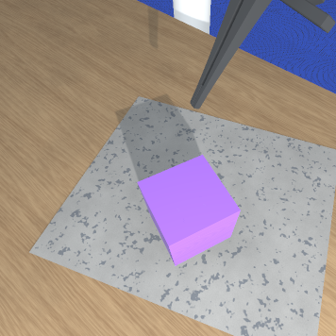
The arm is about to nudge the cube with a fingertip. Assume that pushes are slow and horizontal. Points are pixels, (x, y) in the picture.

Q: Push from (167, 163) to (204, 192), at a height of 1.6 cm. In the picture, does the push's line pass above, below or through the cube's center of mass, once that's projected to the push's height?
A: Above it

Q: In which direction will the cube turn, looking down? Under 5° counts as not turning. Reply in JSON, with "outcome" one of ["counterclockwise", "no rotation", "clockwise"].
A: {"outcome": "clockwise"}
